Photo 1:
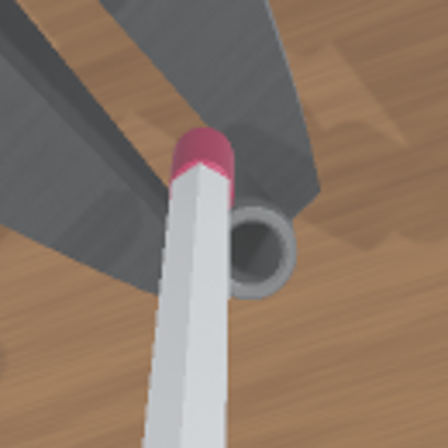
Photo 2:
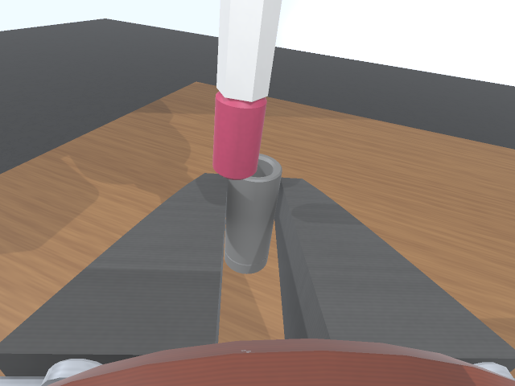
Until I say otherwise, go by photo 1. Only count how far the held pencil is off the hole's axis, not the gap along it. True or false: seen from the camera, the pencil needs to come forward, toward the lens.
False

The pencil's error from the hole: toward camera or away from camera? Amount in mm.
Toward camera, 16.8 mm.

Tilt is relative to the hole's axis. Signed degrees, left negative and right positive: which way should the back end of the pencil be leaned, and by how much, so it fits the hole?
+2°

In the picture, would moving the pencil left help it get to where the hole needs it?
No

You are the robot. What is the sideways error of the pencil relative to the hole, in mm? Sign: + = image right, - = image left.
-5.4 mm

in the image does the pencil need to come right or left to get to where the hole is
right
